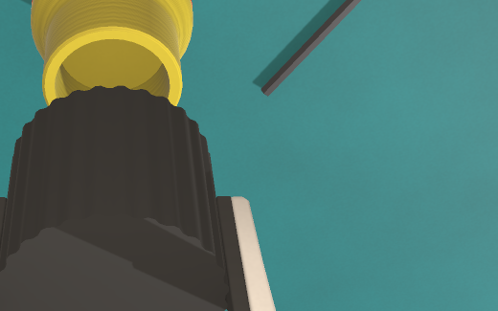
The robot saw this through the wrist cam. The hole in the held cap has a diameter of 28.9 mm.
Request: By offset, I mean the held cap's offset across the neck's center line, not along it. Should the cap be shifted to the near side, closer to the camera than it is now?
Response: No

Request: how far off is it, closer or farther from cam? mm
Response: closer, 0.6 mm
